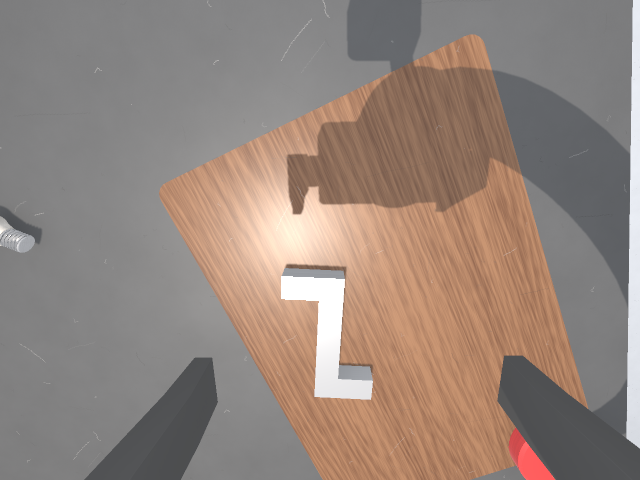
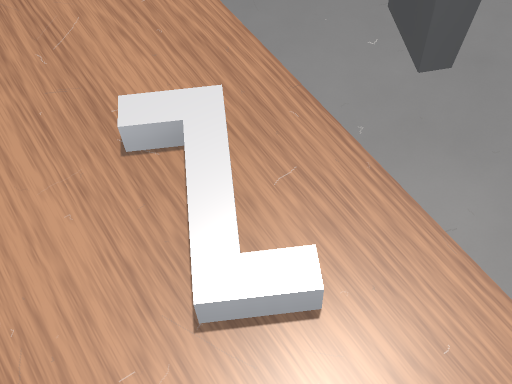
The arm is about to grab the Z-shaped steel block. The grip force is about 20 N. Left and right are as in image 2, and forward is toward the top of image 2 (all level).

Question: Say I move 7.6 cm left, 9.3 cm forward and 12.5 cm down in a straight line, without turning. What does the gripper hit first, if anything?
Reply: Nothing
